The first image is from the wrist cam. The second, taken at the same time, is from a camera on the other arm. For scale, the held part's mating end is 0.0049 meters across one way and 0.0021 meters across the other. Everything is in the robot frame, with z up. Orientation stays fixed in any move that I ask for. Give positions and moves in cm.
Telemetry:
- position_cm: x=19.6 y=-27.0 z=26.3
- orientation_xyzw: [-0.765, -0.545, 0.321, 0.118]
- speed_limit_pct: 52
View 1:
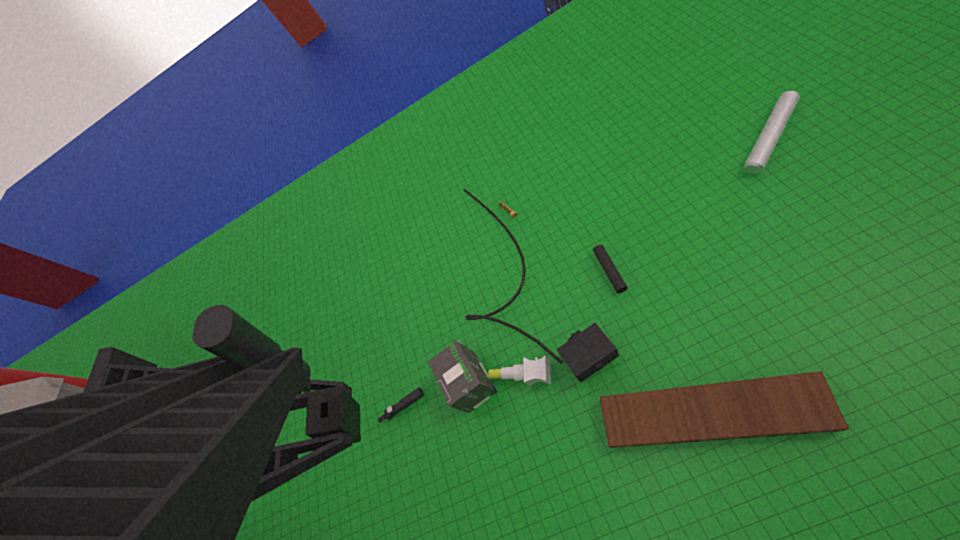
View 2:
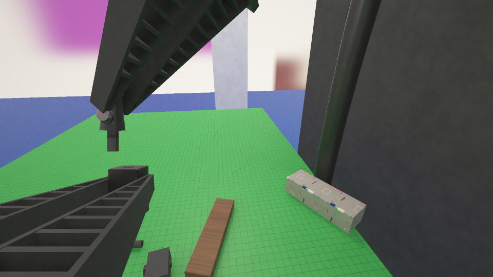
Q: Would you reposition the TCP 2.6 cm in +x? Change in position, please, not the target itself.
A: x=2.6 y=0.0 z=0.0
